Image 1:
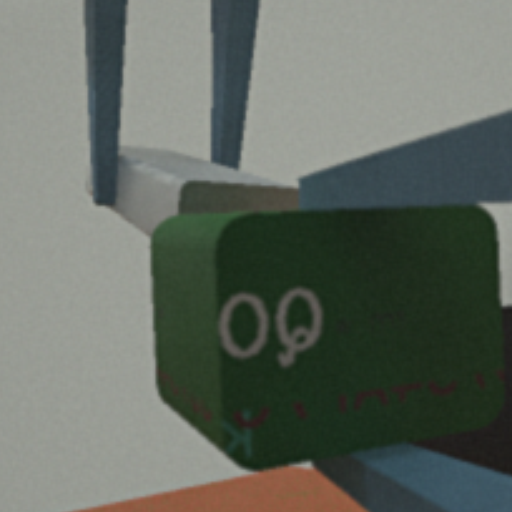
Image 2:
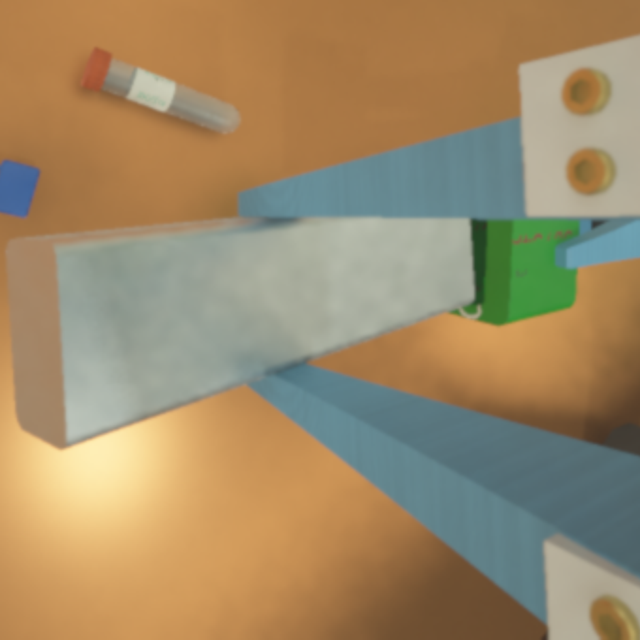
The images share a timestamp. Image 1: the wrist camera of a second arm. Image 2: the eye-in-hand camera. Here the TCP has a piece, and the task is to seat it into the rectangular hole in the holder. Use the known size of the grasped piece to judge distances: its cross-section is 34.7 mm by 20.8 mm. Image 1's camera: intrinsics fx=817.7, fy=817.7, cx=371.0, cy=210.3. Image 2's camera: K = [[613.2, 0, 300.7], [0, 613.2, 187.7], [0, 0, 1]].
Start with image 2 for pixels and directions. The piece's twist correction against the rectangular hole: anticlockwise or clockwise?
The twist correction is clockwise.

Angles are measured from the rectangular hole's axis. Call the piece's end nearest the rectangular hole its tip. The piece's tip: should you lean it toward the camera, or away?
toward

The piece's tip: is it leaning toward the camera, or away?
away

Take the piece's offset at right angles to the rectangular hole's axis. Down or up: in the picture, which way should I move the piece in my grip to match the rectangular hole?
down

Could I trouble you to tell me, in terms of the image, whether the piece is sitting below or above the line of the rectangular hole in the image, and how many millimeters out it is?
Above, 3.1 mm

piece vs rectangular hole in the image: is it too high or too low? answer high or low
high

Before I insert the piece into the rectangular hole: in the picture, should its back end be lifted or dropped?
Lifted

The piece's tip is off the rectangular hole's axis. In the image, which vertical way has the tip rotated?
Up

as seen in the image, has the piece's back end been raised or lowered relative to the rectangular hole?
it's been lowered.

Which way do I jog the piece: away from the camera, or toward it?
away

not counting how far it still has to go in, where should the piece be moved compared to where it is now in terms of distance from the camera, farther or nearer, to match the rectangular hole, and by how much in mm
farther, 21.0 mm
